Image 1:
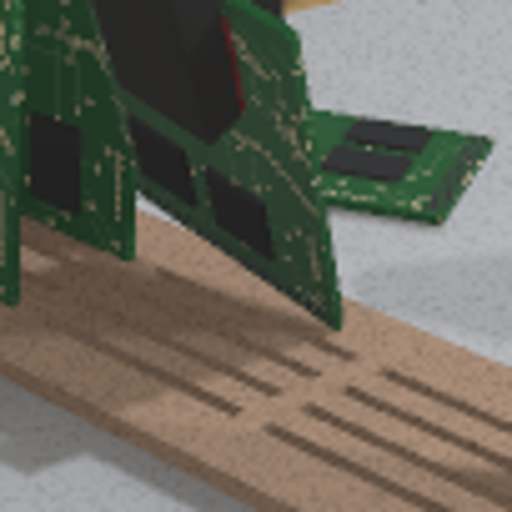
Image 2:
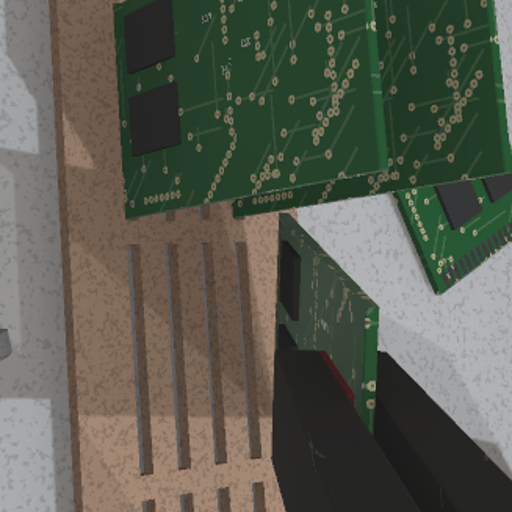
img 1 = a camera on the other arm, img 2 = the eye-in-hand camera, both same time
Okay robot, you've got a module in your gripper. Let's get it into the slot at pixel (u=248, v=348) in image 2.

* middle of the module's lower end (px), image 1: [240, 259]
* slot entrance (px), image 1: [250, 312]
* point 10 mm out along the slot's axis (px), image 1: [254, 246]
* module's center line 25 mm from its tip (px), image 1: [218, 157]
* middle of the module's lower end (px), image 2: [279, 316]
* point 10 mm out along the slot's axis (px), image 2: [284, 349]
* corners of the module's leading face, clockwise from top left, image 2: [278, 212], [287, 212], [281, 418], [272, 417]
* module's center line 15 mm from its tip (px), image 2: [294, 340]
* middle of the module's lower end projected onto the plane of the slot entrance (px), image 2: [261, 316]
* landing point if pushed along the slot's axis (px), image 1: [239, 292]

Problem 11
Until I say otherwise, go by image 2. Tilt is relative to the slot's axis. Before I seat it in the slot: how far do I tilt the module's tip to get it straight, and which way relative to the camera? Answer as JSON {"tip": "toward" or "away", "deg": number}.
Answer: {"tip": "toward", "deg": 31}

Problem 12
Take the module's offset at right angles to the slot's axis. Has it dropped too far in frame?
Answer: No

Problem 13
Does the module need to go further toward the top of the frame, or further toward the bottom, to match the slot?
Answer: Further toward the bottom

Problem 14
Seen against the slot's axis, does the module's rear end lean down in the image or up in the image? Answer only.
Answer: down

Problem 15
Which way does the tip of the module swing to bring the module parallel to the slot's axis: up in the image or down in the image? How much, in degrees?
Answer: down, 16°

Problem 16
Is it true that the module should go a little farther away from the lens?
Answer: No

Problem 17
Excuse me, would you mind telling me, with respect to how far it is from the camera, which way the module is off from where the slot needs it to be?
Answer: Too far from the camera

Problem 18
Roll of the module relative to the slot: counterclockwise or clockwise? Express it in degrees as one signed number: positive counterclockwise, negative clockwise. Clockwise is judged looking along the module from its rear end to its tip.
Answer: 0
